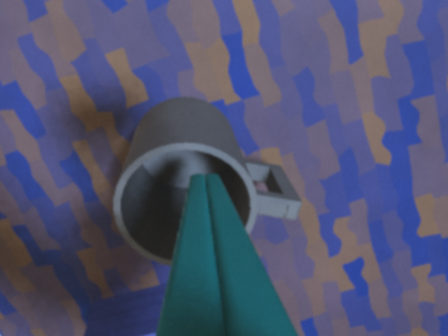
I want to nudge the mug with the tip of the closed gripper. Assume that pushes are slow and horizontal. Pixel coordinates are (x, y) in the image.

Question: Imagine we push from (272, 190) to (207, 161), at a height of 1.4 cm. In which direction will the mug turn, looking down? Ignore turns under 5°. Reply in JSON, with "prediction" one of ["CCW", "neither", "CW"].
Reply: {"prediction": "neither"}
